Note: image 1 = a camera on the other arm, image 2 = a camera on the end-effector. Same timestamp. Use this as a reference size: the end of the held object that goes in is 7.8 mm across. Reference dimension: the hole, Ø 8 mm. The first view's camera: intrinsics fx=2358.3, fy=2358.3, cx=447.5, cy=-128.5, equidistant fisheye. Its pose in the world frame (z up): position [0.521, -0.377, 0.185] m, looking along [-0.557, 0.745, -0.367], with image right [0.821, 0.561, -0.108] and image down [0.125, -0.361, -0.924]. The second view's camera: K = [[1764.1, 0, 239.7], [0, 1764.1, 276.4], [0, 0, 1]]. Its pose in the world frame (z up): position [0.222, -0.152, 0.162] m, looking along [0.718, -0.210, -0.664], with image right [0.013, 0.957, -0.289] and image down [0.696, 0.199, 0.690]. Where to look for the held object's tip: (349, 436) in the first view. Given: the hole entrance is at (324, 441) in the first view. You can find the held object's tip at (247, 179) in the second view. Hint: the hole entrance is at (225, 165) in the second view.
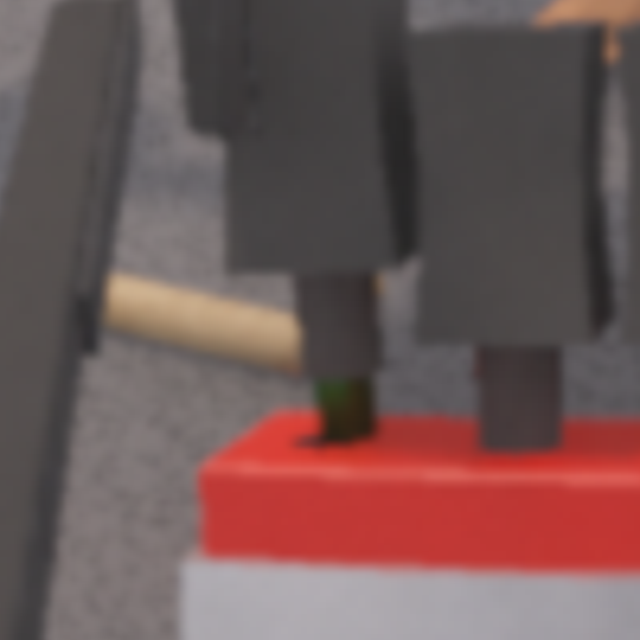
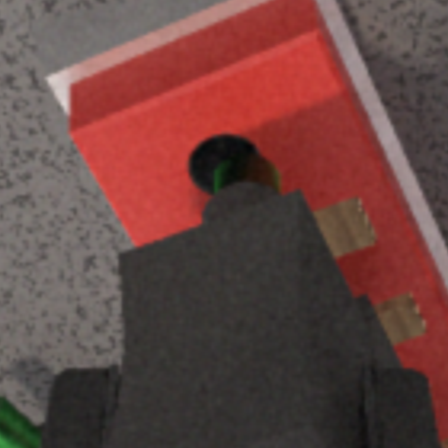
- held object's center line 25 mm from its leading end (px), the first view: (331, 238)
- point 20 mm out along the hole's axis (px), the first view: (319, 281)
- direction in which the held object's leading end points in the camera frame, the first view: [0.08, 1.00, 0.04]
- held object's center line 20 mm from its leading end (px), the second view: (247, 281)
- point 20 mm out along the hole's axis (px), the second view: (238, 267)
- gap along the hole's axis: 0 mm
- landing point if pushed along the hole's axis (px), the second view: (246, 177)
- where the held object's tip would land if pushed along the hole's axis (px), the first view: (349, 439)

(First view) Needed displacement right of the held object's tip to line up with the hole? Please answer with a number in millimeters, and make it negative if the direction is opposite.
-3

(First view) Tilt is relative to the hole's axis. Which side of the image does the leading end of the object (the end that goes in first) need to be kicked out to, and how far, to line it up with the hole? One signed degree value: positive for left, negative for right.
3.4°

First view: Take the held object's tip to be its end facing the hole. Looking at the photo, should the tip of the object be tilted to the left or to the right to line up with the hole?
To the left.

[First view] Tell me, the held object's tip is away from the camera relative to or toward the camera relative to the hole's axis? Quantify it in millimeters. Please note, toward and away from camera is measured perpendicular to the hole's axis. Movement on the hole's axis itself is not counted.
away, 1 mm

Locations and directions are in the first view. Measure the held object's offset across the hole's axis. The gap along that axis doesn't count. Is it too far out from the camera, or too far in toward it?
Too far out from the camera, 1 mm.

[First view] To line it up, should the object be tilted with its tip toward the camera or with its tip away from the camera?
Tilt it 3.2° with its tip toward the camera.

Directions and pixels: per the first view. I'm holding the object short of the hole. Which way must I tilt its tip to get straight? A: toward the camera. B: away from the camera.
A
